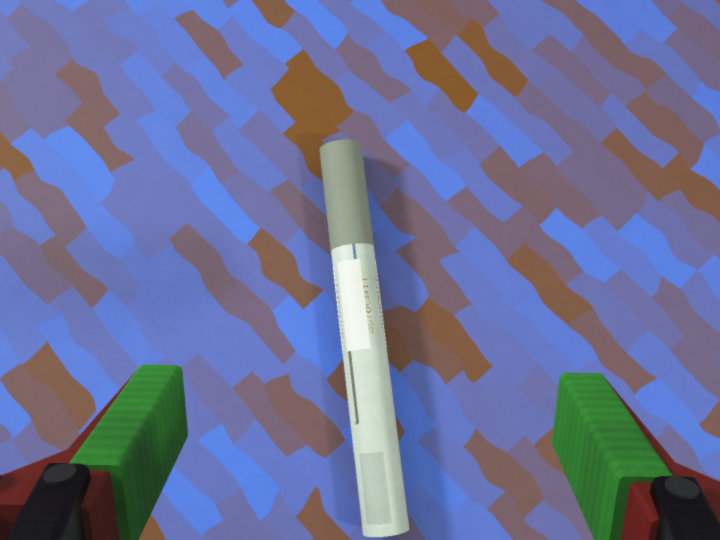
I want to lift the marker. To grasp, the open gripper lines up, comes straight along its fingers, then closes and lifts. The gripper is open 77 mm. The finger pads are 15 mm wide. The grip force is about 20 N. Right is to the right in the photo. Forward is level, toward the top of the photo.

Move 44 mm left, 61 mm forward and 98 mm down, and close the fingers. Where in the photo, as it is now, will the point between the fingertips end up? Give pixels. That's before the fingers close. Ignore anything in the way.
(251, 235)

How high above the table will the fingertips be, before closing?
8 mm

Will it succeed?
No.

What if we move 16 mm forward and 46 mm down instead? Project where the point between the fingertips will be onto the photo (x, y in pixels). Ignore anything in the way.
(369, 343)

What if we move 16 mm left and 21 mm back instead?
(293, 509)

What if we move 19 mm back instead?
(369, 501)

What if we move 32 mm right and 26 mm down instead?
(496, 404)
